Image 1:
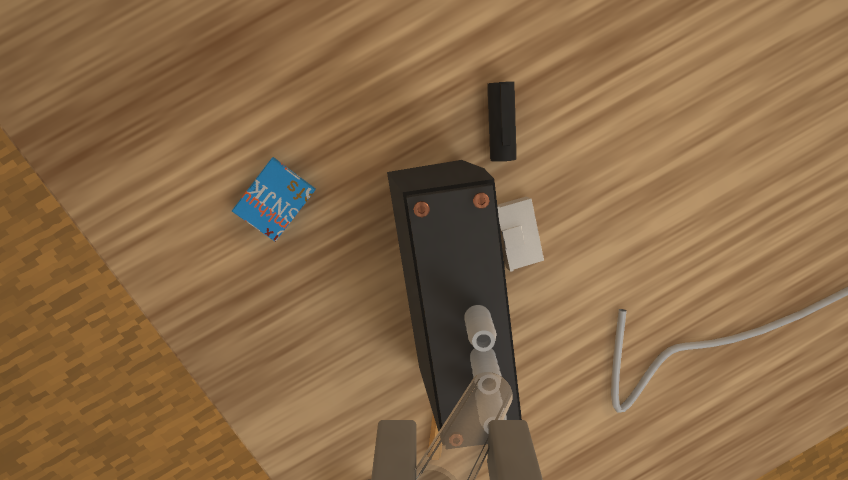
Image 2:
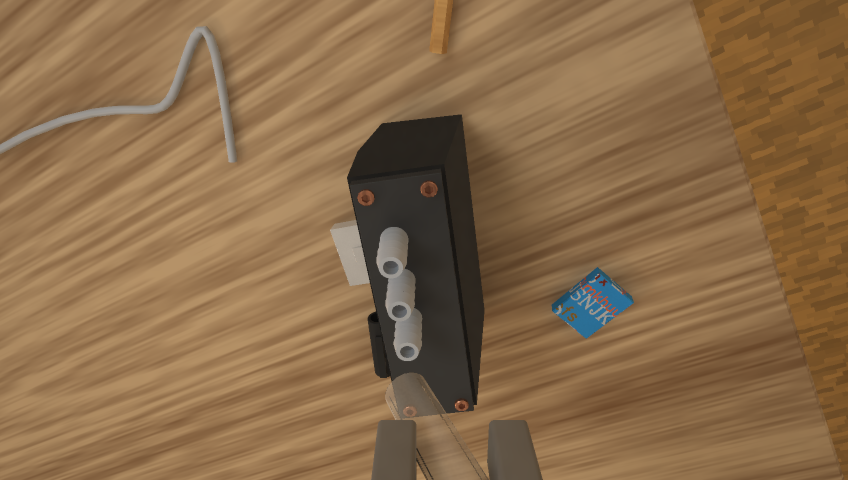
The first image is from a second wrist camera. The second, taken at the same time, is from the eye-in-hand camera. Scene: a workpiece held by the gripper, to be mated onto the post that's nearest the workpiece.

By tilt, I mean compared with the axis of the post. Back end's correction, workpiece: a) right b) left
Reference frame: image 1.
a

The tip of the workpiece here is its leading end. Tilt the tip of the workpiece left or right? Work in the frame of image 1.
Left

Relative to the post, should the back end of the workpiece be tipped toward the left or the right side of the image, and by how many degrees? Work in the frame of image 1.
Toward the right side, 22 degrees

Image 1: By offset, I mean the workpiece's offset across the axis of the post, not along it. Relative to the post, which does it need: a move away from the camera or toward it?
toward

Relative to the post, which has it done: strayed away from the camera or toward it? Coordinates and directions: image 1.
away

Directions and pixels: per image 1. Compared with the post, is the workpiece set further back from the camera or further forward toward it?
Further back

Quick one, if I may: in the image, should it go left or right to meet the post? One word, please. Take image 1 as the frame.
right

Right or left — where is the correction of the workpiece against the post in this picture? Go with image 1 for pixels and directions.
Right
